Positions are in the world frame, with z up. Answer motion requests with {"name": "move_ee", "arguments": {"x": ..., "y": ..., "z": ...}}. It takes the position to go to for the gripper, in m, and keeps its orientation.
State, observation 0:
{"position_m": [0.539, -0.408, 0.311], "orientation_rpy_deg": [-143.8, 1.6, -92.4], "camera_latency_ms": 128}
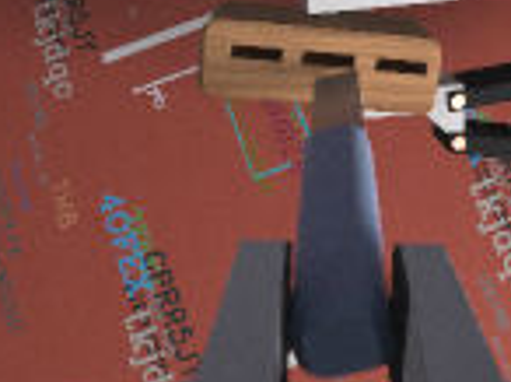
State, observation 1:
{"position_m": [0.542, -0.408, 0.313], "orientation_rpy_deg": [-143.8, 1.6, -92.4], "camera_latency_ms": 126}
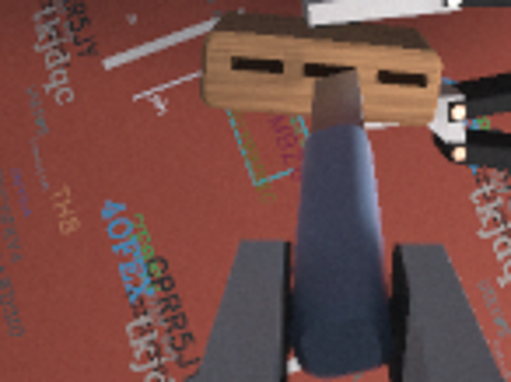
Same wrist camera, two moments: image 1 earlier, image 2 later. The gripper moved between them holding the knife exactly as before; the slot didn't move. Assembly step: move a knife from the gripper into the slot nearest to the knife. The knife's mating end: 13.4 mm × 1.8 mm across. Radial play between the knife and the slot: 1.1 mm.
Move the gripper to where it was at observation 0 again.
{"name": "move_ee", "arguments": {"x": 0.539, "y": -0.408, "z": 0.311}}

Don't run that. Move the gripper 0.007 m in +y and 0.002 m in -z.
{"name": "move_ee", "arguments": {"x": 0.542, "y": -0.401, "z": 0.311}}
